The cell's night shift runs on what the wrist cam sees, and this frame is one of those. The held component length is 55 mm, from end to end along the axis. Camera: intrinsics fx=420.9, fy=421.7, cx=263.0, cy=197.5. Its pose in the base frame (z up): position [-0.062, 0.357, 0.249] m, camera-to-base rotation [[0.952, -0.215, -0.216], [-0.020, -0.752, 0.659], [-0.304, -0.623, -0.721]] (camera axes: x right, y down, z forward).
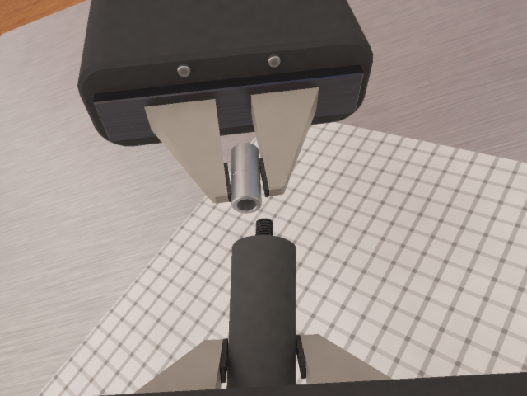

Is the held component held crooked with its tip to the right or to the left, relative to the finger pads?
right

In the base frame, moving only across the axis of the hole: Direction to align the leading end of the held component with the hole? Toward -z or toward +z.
+z

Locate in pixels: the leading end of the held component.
[264, 222]

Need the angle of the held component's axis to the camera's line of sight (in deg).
61°

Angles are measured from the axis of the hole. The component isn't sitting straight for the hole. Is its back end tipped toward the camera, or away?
Away

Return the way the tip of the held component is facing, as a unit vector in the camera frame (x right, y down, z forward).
[0.02, -0.85, 0.53]

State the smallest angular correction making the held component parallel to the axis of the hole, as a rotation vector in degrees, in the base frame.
[-3, 0, 5]

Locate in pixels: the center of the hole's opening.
[246, 205]

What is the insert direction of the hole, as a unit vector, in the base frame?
[0.00, 1.00, 0.09]

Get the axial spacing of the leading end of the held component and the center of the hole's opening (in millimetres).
4 mm

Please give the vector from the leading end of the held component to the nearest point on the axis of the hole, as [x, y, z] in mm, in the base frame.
[-4.2, -0.5, 5.6]

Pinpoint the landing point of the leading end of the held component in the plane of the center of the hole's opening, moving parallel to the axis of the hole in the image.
[264, 211]

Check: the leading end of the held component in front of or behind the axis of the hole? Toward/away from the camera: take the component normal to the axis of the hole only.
behind

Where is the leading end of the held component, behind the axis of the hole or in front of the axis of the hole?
behind

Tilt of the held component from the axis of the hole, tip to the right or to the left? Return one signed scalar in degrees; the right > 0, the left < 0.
4

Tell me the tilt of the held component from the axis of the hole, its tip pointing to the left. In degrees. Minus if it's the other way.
-4

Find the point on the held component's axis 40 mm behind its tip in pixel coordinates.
[262, 346]

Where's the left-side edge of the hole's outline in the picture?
[236, 206]
